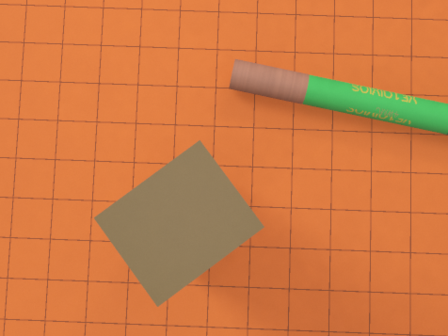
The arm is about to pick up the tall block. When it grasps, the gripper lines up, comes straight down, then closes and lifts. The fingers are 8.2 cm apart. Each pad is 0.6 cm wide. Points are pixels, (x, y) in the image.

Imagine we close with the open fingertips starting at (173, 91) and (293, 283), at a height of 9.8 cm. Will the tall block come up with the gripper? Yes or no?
Yes
